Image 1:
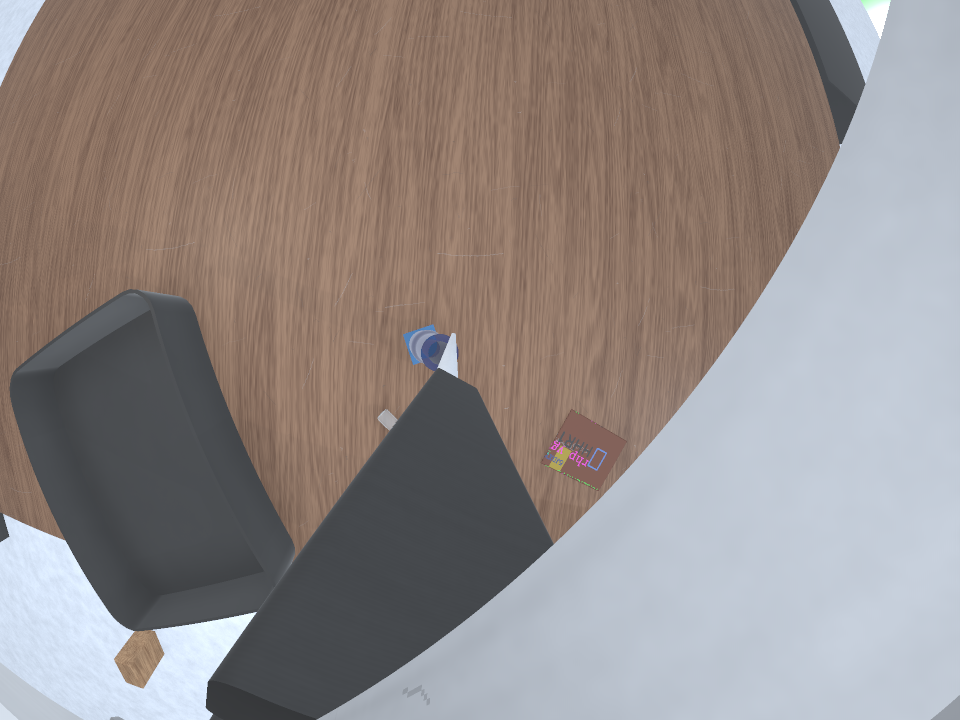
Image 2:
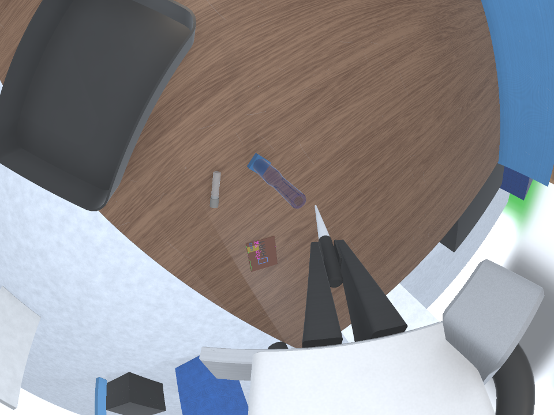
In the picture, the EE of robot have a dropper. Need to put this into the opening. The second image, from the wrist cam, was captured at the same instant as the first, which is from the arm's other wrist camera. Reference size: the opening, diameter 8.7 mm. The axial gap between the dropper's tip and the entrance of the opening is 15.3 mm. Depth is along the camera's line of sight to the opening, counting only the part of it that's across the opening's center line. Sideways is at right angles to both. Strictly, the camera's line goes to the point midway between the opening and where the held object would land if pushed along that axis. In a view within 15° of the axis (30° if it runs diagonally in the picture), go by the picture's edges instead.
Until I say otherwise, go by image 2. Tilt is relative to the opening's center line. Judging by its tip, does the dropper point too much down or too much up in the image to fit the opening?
up
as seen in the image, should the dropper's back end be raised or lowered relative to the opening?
it should be raised.
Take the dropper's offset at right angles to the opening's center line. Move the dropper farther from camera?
No
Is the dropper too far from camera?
Yes
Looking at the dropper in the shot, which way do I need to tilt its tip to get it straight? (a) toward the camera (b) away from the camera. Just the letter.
a
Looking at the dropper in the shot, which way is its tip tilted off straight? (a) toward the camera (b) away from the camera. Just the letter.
b
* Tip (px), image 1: (453, 335)
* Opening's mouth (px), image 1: (439, 353)
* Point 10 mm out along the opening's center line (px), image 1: (442, 354)
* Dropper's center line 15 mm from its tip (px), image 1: (450, 351)
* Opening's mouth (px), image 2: (298, 201)
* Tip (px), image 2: (315, 206)
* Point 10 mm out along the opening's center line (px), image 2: (304, 206)
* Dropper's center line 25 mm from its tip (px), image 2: (320, 223)
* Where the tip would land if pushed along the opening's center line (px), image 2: (306, 198)
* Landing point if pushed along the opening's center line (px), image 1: (448, 334)
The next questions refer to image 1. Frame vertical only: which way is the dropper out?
Toward the top
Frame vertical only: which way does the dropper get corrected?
Toward the bottom
